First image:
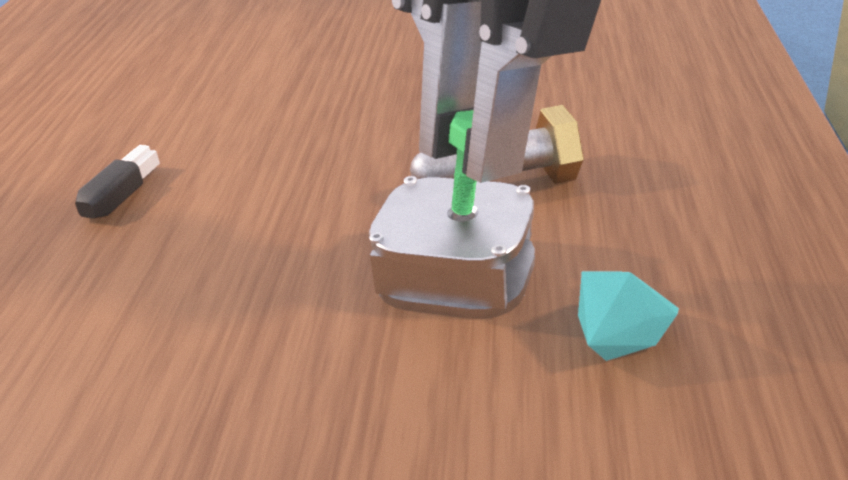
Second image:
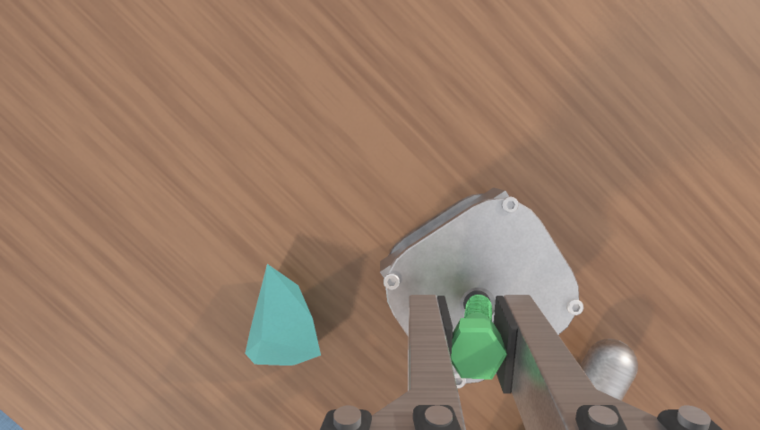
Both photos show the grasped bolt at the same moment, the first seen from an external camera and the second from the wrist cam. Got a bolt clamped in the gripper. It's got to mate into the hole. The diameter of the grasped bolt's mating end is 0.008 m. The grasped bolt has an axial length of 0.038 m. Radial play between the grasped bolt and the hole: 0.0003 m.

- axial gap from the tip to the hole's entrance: 1.9 mm
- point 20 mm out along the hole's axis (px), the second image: [492, 326]
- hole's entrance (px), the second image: [477, 305]
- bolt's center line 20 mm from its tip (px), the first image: [467, 164]
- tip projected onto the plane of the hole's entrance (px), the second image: [477, 304]
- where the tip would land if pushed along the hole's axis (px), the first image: [462, 212]
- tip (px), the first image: [462, 208]
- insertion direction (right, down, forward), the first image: [0.09, 0.82, 0.56]
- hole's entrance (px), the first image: [462, 212]
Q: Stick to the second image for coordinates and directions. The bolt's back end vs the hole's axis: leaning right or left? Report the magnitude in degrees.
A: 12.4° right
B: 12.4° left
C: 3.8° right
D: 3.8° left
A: B
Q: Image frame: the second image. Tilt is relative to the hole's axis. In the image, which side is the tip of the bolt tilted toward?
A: Right
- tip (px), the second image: [479, 306]
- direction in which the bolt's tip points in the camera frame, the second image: [0.22, -0.12, 0.97]
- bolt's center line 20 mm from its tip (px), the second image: [477, 328]
